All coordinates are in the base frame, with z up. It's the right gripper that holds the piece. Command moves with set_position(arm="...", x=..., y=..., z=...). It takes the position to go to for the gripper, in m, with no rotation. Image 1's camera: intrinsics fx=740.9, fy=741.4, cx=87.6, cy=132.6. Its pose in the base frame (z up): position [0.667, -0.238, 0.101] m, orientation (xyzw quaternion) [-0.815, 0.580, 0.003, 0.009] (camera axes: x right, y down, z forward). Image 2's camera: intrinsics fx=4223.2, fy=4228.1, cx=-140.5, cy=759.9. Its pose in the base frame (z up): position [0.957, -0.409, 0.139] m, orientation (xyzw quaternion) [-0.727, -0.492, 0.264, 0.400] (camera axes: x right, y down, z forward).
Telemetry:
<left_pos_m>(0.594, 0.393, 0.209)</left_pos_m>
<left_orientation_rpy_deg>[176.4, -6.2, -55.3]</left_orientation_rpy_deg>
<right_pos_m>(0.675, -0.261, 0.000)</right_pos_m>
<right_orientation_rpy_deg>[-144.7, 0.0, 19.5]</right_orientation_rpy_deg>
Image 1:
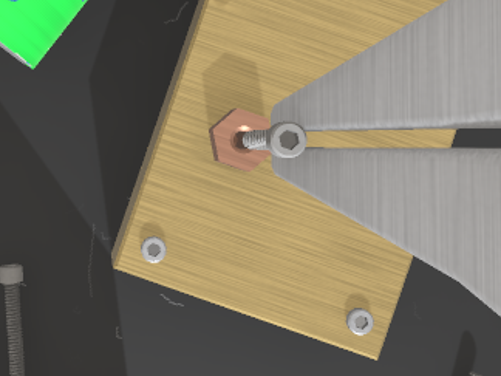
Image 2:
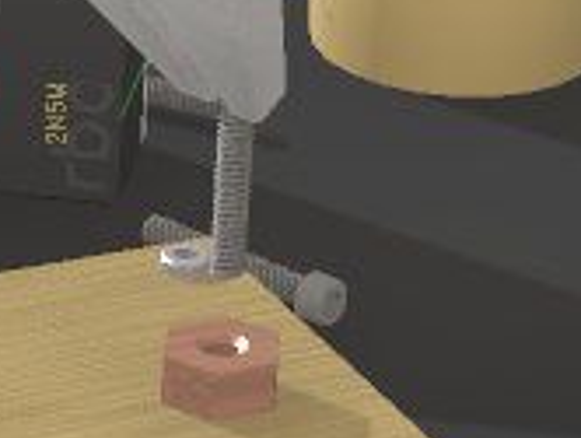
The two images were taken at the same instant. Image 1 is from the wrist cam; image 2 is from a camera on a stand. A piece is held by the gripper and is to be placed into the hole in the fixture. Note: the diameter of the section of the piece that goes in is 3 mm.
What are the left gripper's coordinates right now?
(0.594, 0.393, 0.209)

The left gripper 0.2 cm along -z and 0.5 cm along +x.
set_position(arm="left", x=0.599, y=0.393, z=0.207)
